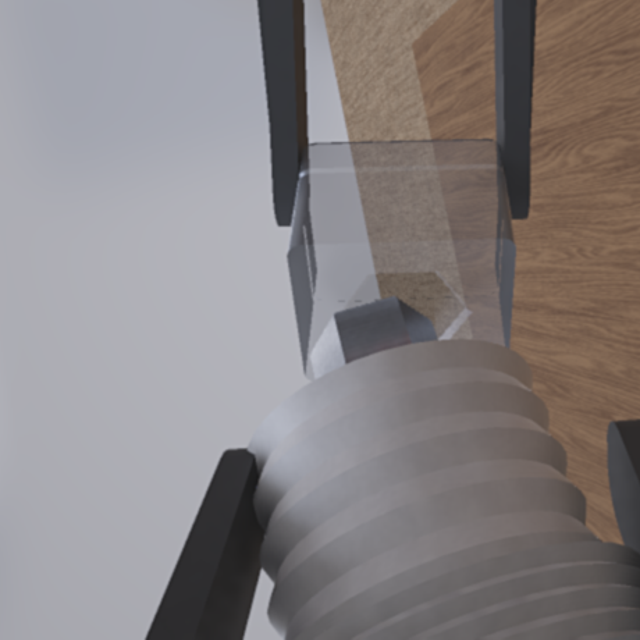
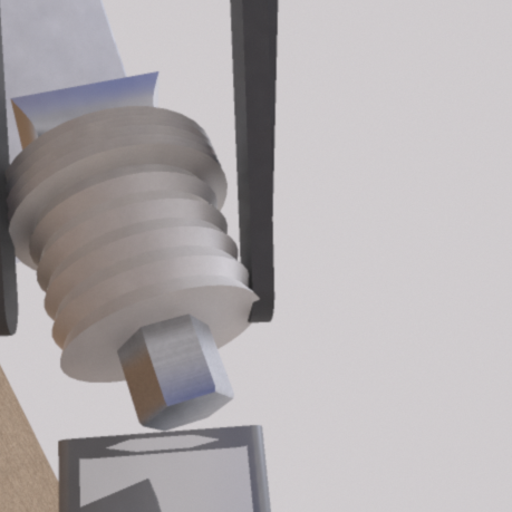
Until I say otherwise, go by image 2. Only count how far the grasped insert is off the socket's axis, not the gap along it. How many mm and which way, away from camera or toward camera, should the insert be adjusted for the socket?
1.5 mm away from the camera.

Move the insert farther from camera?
Yes

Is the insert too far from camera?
No

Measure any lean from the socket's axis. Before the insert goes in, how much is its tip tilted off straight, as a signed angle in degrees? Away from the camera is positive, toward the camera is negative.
-7°

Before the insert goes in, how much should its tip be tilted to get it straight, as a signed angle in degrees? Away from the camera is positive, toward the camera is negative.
+7°

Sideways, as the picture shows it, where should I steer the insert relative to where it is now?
Further left

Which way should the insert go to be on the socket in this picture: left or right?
left

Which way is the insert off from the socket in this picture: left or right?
right

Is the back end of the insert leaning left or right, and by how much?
Left, 14°

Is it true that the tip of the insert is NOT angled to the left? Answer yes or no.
yes
